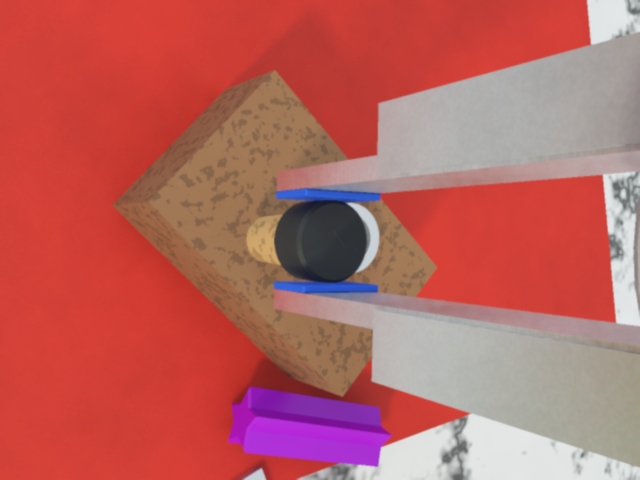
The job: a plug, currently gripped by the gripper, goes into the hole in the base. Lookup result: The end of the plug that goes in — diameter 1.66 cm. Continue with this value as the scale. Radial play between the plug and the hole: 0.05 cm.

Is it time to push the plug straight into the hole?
No. Move the plug 1 mm up in the image and 37 mm away from the camera. Then push it straight in.
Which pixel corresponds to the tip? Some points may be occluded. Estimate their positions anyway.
(267, 239)
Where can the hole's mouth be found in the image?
(350, 238)
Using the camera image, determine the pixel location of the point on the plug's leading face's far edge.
(287, 239)
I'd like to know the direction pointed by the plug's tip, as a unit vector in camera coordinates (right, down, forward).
[-0.52, -0.02, 0.86]
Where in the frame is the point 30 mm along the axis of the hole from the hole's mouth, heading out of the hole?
(401, 239)
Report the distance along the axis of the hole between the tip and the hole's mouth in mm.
7 mm
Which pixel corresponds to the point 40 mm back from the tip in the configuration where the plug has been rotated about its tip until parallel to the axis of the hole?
(332, 241)
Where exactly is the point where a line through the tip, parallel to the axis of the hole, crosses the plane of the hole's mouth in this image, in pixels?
(258, 239)
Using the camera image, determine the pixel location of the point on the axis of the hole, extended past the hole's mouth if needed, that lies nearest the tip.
(361, 238)
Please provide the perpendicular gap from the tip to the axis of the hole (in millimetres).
37 mm
